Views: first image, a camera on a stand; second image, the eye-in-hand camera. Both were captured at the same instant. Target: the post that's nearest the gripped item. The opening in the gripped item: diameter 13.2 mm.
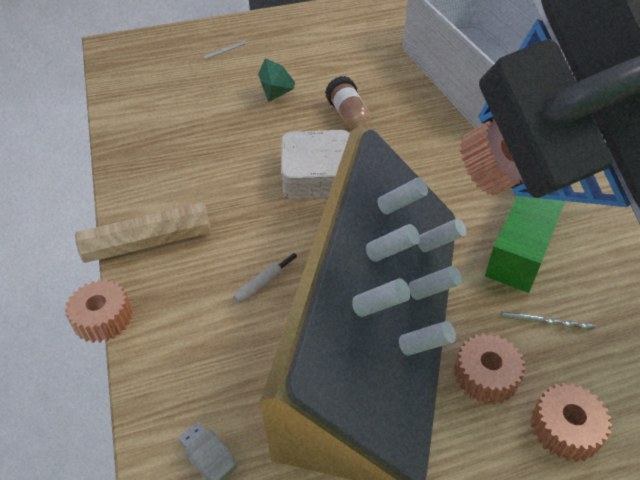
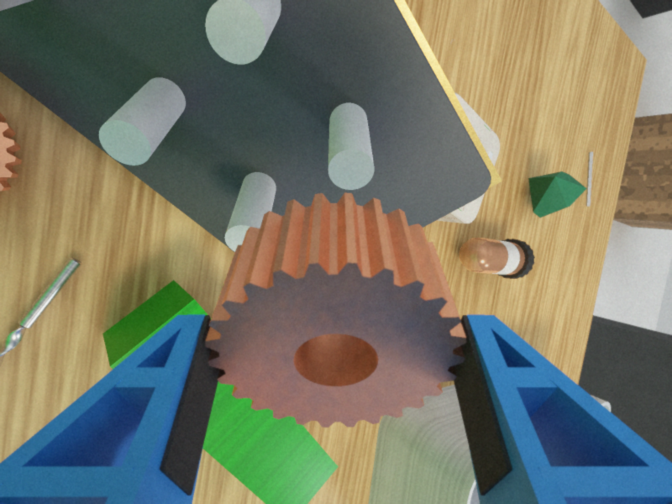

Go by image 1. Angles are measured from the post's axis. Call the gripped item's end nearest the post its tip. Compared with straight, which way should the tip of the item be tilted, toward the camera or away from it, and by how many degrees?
Toward the camera, 5.7°
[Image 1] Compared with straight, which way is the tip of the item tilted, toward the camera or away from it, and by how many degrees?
Away from the camera, 5.7°
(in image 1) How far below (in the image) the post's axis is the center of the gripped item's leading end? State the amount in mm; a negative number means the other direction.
4
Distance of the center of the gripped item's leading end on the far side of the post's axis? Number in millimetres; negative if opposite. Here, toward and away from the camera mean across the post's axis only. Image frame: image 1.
0
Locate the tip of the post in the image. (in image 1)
(421, 186)
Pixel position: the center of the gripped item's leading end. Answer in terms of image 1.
(481, 164)
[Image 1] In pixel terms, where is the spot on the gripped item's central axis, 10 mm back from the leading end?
(496, 156)
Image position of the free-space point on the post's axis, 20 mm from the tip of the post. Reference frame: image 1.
(448, 173)
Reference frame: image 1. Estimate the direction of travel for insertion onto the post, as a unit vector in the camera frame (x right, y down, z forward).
[-0.69, 0.35, 0.63]
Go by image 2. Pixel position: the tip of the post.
(351, 170)
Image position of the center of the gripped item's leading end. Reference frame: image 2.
(335, 284)
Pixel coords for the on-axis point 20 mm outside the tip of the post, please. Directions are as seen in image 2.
(353, 214)
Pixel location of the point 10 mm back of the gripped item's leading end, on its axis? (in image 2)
(335, 323)
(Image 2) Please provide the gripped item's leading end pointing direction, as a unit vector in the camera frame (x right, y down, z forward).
[0.00, -0.60, 0.80]
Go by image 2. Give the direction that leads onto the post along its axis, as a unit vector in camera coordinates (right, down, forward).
[0.00, -0.68, 0.73]
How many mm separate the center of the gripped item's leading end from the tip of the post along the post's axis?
41 mm
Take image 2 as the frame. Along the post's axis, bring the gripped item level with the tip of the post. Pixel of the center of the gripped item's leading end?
(335, 172)
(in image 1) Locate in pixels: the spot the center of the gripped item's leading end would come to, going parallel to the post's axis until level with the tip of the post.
(424, 192)
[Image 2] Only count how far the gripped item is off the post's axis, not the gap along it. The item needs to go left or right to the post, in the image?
Right
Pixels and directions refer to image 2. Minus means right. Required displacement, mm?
-4 mm
